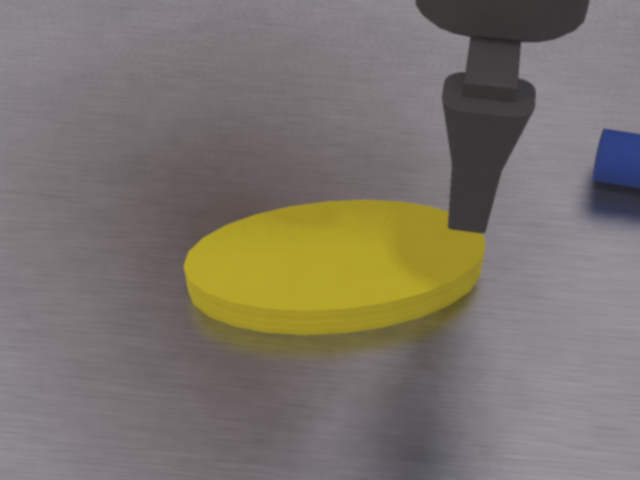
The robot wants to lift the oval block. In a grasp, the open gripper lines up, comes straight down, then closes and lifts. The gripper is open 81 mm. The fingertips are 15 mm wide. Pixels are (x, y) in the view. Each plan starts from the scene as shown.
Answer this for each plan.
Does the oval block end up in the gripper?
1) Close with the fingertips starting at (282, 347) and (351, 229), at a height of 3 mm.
No
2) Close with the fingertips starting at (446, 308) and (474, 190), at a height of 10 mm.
No
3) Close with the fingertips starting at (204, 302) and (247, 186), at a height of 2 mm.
No
